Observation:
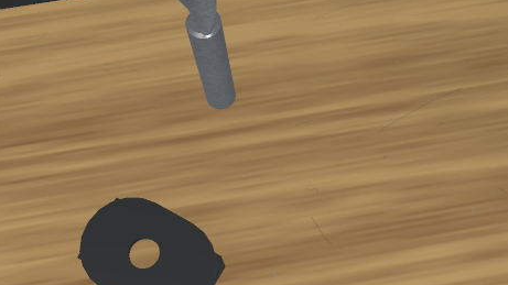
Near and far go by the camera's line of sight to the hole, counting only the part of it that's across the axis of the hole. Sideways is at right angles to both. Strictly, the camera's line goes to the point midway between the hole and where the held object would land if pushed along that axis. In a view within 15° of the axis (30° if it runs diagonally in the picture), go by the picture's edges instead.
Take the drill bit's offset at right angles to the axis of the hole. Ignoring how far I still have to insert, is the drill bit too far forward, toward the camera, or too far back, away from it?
It's too far back.
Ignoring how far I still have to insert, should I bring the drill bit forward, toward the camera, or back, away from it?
I should bring it forward.
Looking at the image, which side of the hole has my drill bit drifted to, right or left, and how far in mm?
Right, 32.1 mm
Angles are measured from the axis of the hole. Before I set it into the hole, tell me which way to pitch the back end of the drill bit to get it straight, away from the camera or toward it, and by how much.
Toward the camera by 4°
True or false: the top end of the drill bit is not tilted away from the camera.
False
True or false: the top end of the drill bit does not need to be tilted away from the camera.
True
